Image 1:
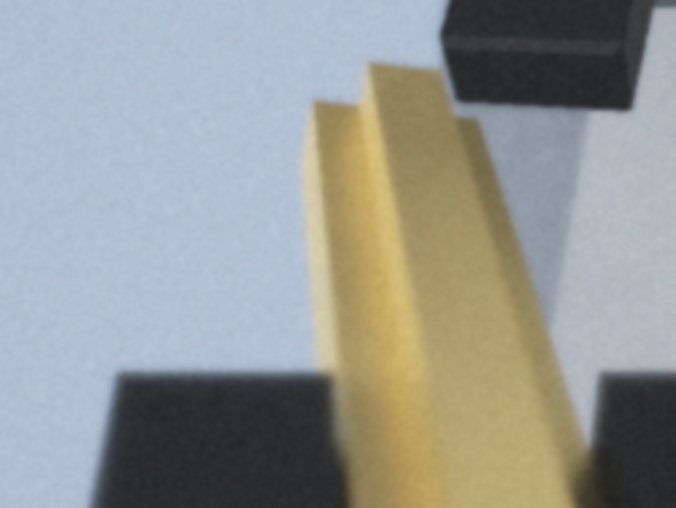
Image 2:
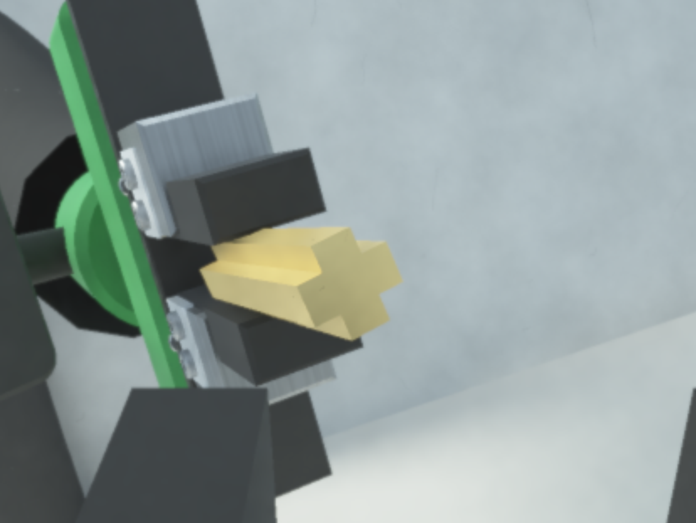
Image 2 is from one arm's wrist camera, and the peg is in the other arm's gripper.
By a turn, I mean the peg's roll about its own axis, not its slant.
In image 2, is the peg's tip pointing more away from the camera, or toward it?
Toward

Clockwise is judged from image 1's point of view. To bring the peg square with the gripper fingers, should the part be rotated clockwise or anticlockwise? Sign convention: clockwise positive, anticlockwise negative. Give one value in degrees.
-8
